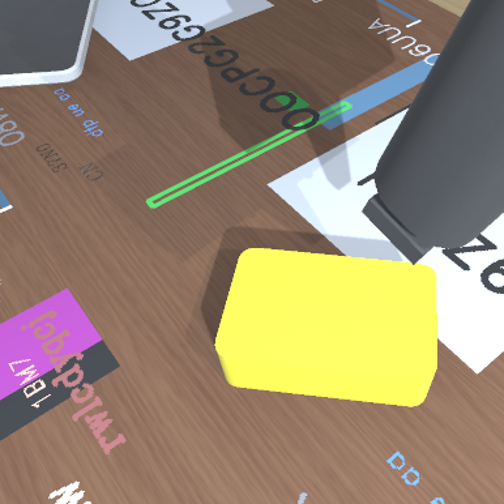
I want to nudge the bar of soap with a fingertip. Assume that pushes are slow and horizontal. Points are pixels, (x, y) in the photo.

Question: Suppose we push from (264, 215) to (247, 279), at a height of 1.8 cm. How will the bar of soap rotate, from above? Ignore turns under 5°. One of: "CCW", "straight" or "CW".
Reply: CCW
